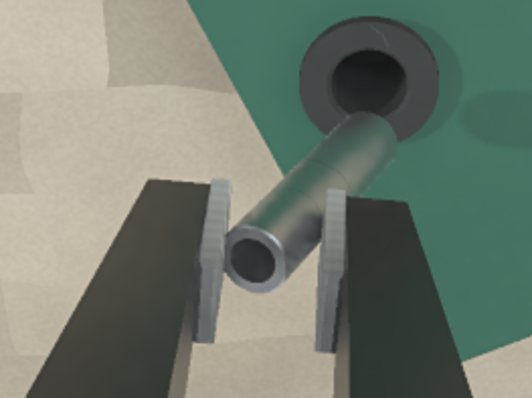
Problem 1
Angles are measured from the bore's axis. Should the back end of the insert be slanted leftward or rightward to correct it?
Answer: It should be slanted rightward.
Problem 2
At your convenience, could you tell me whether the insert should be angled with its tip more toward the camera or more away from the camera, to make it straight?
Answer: Toward
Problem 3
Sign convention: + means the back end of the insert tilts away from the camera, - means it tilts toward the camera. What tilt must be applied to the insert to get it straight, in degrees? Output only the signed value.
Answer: +4
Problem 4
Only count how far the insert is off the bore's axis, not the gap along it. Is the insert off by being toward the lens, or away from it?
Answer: Away from the lens, 3 mm.
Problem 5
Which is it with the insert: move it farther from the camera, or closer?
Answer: Move it closer to the camera, 3 mm.
